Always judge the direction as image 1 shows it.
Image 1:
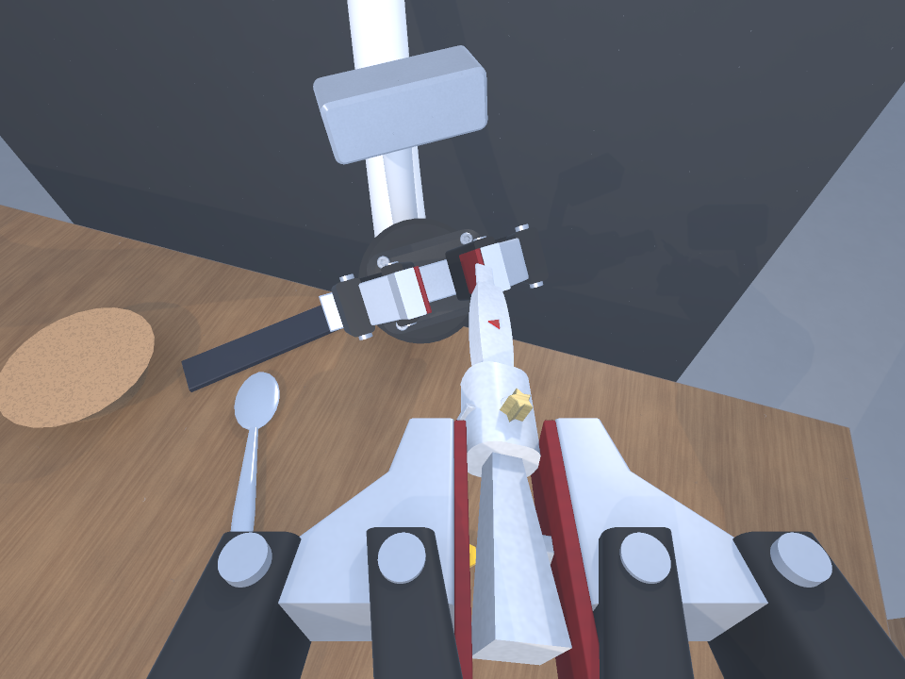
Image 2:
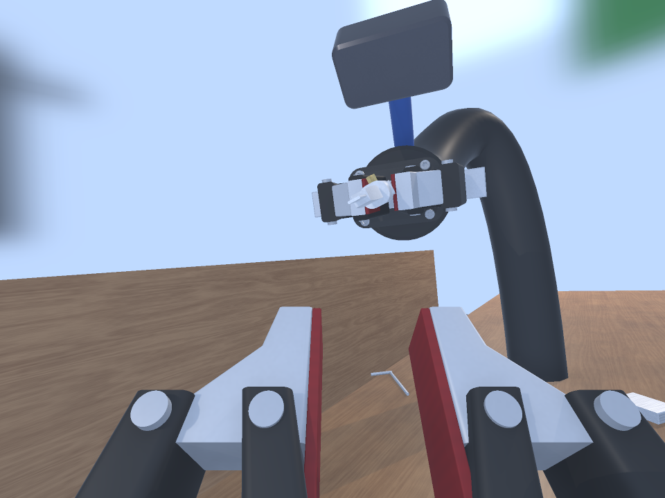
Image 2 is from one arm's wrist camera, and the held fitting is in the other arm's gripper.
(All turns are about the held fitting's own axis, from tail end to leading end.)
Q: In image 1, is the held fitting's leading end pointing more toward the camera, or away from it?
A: Away
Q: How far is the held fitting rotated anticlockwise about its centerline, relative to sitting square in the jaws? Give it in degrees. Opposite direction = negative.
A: -20
